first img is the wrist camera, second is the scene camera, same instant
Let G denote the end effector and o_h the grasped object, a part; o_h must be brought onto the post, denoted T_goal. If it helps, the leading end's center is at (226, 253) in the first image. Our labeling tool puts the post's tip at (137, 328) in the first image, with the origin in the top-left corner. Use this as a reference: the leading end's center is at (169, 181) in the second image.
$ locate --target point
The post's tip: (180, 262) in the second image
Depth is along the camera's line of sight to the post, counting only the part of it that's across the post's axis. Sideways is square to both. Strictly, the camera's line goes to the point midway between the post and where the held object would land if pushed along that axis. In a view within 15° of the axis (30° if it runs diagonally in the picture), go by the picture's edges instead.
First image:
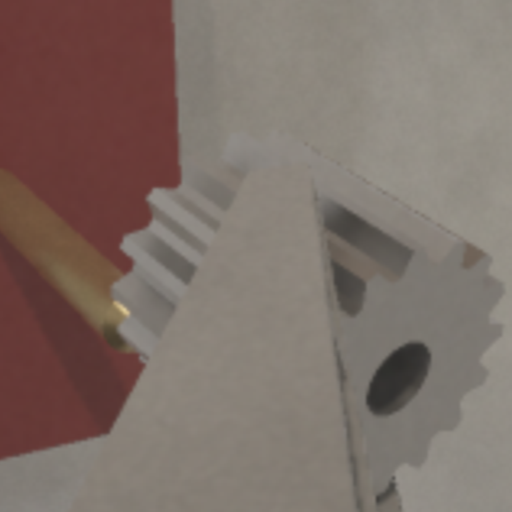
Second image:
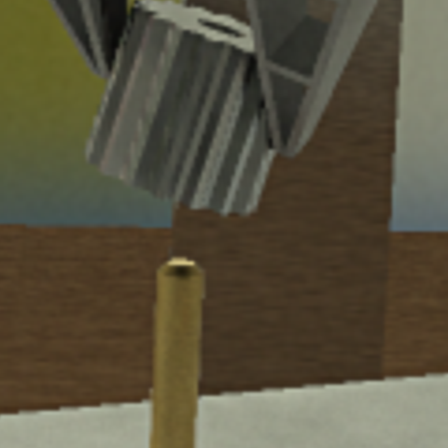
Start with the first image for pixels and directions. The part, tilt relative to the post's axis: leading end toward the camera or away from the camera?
toward
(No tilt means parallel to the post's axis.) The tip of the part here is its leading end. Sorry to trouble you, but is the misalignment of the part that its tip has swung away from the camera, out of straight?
No
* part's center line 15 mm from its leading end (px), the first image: (332, 332)
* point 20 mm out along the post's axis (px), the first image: (228, 411)
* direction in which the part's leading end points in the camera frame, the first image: [-0.65, -0.29, 0.70]
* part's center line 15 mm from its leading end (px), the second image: (202, 83)
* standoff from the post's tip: 0.92 cm
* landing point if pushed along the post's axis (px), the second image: (166, 245)
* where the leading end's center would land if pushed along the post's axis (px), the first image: (184, 223)
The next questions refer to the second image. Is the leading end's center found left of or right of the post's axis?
left
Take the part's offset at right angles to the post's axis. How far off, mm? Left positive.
2.1 mm
